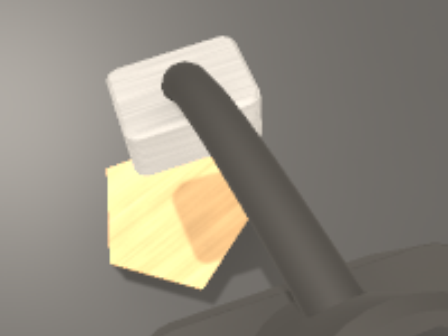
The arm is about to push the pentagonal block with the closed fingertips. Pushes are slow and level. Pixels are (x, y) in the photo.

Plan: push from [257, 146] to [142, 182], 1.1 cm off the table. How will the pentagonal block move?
It slides, and turns counterclockwise by about 45° (seen from above).
